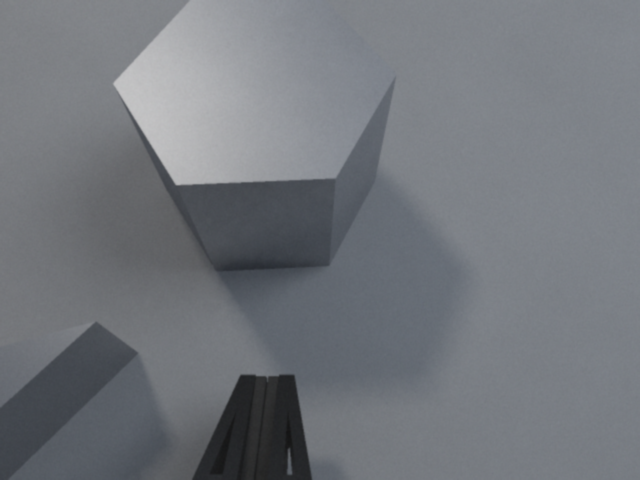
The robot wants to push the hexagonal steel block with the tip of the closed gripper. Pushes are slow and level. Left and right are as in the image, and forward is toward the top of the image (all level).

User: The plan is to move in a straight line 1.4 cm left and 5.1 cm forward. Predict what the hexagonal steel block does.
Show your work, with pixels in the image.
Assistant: The push goes from (268, 388) to (225, 189).
In the image, it goes mostly up.
The center of mass is at (265, 140). Projected to the push's height, it's at (266, 152).
The push's line passes left of the center of mass.
Pushing up, left of the center of mass, turns it clockwise.
Answer: It slides, and turns clockwise by about 10° (seen from above).
